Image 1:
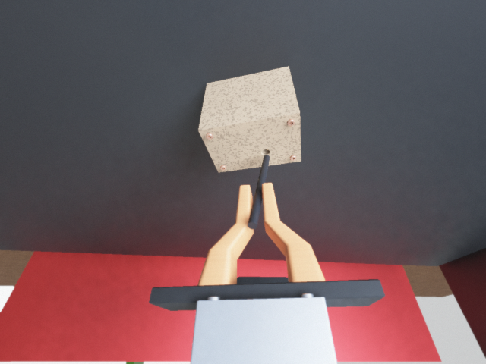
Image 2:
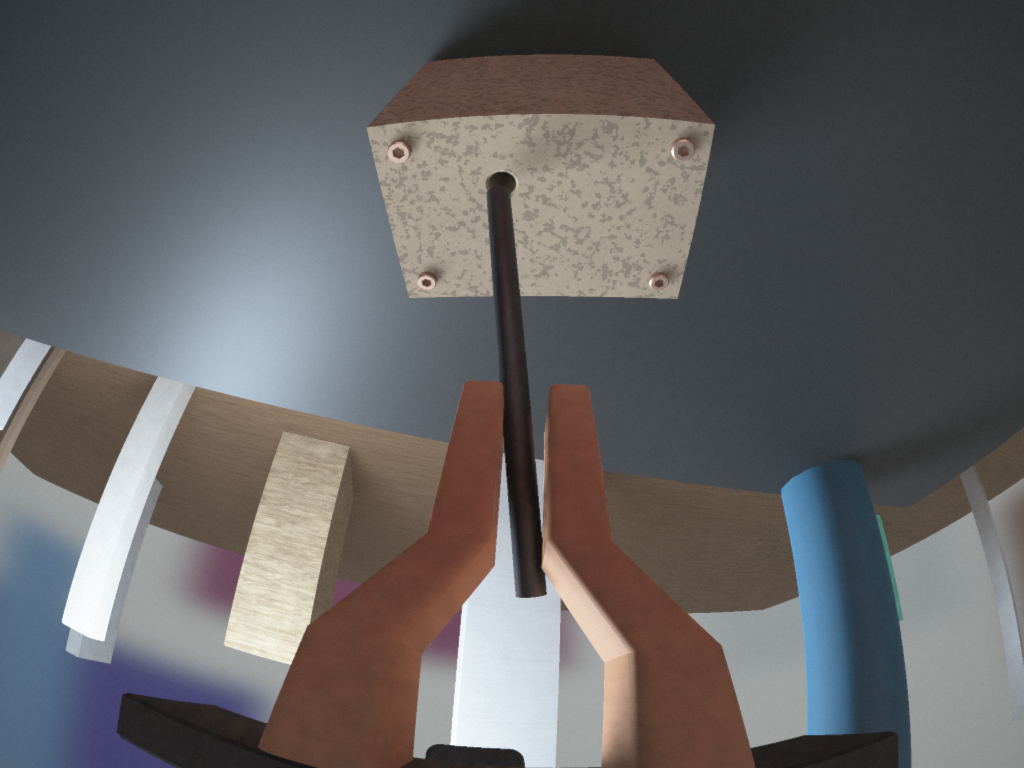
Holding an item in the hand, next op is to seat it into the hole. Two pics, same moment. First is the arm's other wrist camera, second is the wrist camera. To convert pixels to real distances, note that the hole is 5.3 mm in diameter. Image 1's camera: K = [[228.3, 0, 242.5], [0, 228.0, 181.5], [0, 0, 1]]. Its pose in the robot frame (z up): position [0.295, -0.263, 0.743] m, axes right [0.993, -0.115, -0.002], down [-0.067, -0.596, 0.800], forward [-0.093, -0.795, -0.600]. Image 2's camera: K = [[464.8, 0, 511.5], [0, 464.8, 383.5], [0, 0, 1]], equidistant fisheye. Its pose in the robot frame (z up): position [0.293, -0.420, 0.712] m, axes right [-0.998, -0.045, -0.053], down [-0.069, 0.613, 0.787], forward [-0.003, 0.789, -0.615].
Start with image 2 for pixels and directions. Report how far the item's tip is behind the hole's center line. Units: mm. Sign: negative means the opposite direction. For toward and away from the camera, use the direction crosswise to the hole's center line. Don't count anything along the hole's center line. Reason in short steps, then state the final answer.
Image 2: tip at (498, 193), hole at (502, 184)
Image 1: tip at (266, 157), hole at (265, 152)
Let g be the gap along the axis, d the offset away from image 2's camera, and s the offset to the right in image 2
s ≈ -0.4 mm
In image 2 it looks 1.7 mm out along the axis: 0.47 g + 0.88 d = 1.7
In image 1 it looks 3.4 mm out along the axis: 0.72 g - 0.69 d - 0.09 s = 3.4
Solving: g = 4.3 mm, d = -0.4 mm
Final answer: -0.4
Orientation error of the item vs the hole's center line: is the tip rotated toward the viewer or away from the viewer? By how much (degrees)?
Toward, 19°
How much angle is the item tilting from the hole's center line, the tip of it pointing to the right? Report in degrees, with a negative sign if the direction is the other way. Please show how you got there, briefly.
Tip at (498, 193)
50 mm back along its center line: (521, 477)
If it were straight, that would be at (463, 431)
The difference has a component of 72.2 px to the right
At about 8.16 px/mm, that's 72.2 / 8.16 = 8.8 mm
Its back end leans asin(8.8 / 50) = 10° that way, so its tip points to the left
Final answer: -10
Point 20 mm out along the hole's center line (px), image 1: (267, 175)
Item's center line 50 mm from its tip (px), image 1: (257, 202)
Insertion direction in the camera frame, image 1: [0.00, -0.80, 0.60]
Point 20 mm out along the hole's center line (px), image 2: (493, 243)
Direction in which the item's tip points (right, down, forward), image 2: [-0.08, -0.95, 0.30]
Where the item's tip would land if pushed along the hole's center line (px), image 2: (500, 182)
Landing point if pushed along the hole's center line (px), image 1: (266, 152)
